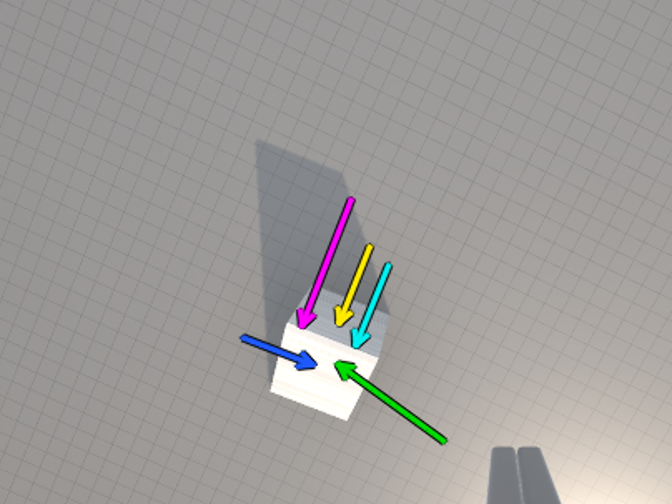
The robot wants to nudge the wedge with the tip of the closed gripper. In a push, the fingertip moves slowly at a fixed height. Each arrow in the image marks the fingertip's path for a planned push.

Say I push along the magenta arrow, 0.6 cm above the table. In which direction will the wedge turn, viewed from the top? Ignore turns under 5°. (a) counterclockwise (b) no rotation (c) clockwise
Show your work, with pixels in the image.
The push goes from (351, 199) to (301, 325).
In the image, it goes mostly down.
The center of mass is at (330, 351). Projected to the push's height, it's at (334, 341).
The push's line passes left of the center of mass.
Pushing down, left of the center of mass, turns it counterclockwise.
Answer: a
